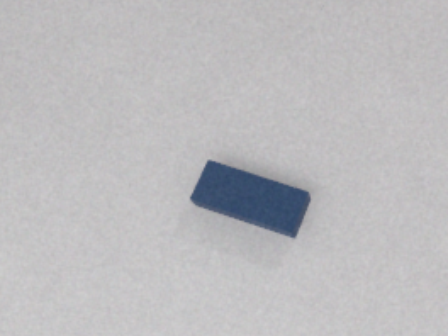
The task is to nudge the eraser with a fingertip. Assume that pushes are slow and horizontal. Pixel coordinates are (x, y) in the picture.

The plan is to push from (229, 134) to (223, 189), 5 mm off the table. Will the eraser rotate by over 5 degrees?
Yes
